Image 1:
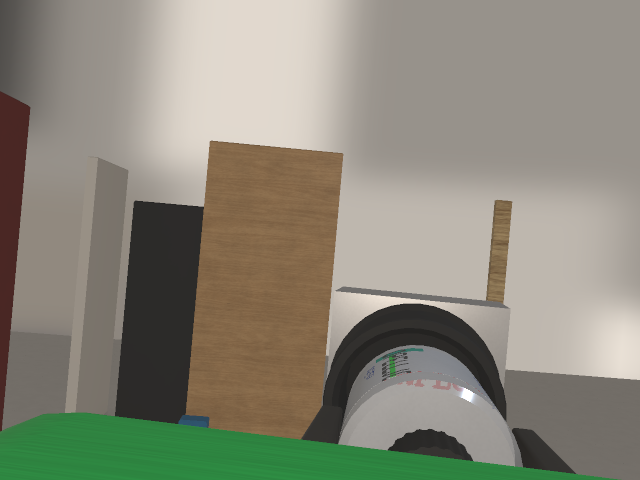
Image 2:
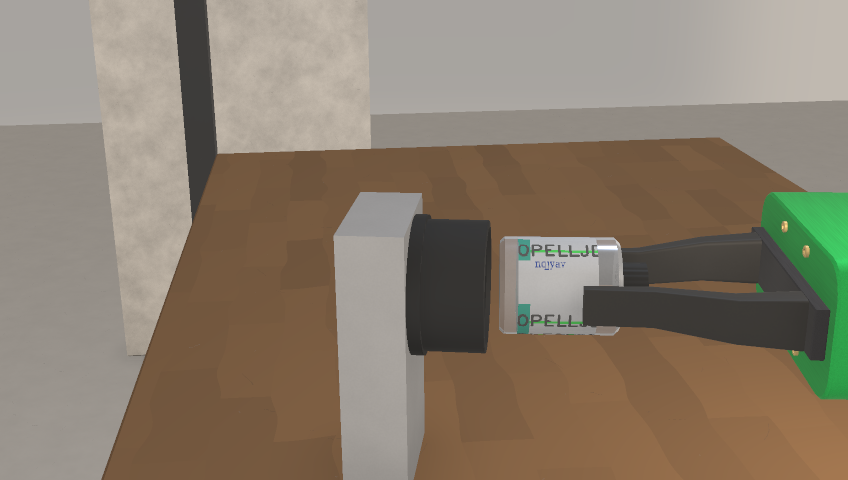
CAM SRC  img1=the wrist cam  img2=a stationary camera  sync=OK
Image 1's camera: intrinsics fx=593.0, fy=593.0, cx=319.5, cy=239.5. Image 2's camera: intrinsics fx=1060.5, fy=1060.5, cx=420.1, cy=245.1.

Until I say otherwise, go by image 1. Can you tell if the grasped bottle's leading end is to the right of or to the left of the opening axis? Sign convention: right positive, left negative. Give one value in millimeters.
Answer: 1.0
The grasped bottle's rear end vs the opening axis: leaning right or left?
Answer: right
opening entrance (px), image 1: [412, 409]
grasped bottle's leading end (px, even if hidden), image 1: [415, 412]
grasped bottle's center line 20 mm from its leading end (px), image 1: [419, 432]
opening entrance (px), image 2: [487, 286]
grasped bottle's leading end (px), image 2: [499, 284]
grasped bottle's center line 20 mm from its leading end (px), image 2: [544, 285]
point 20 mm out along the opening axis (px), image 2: [533, 288]
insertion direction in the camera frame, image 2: [-0.99, -0.03, 0.11]
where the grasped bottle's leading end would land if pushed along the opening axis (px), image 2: [488, 284]
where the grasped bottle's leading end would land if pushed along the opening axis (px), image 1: [415, 408]
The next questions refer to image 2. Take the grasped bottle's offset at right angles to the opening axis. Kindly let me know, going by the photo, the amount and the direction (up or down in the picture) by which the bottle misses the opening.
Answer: Up, 0.9 mm
